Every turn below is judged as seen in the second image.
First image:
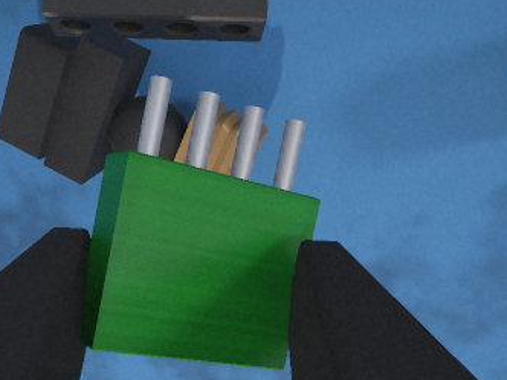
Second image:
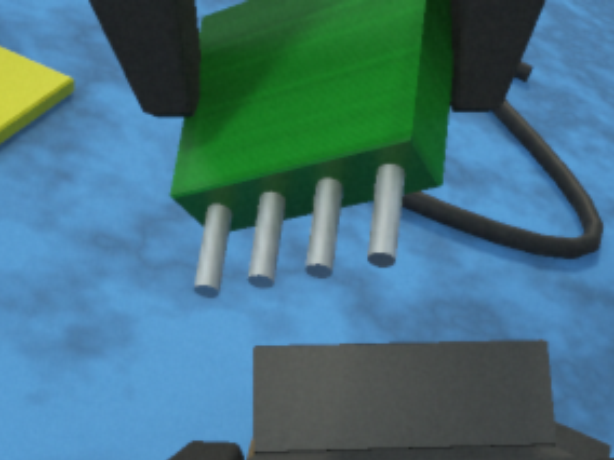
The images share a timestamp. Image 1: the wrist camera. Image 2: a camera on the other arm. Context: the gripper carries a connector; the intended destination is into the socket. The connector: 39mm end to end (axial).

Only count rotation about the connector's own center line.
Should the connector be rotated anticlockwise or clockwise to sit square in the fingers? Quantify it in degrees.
28.0° clockwise
